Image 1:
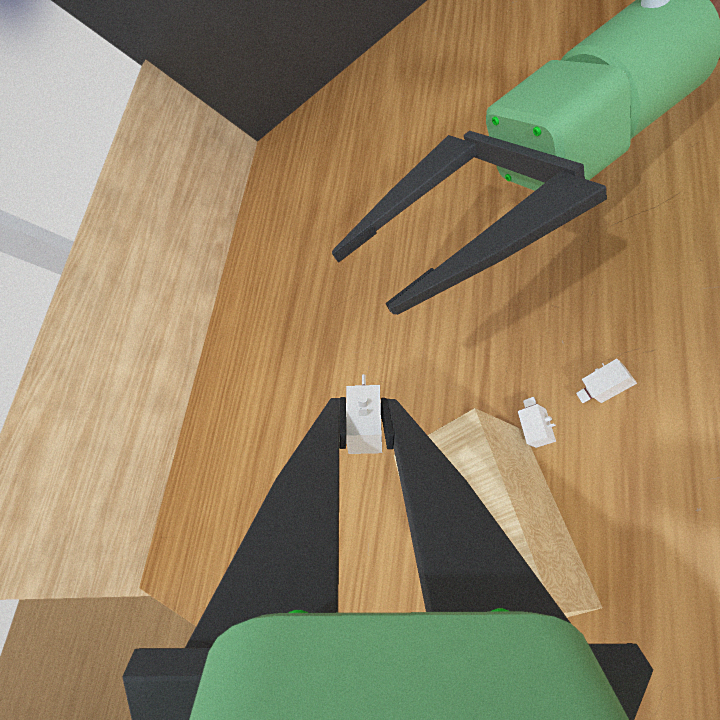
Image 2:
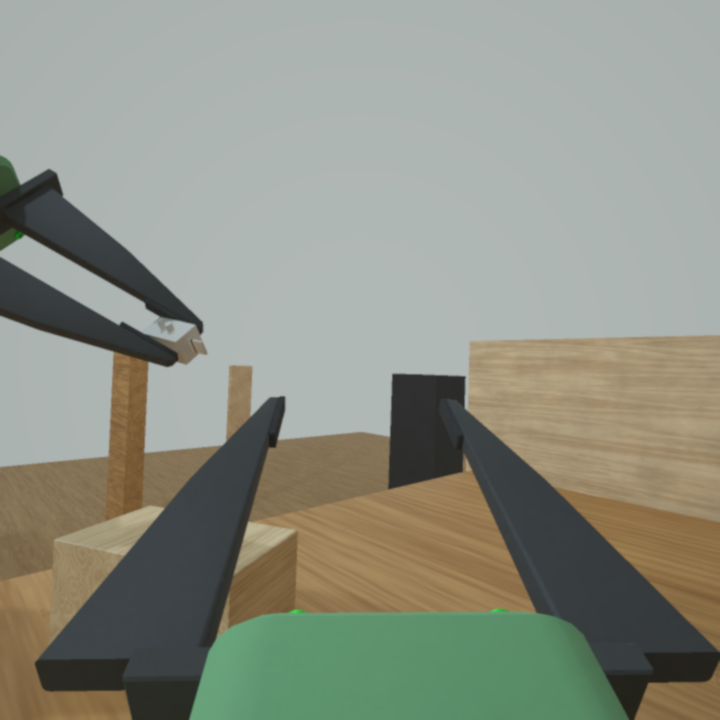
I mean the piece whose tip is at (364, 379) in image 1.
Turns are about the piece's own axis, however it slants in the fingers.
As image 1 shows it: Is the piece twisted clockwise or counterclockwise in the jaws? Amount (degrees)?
counterclockwise, 6°
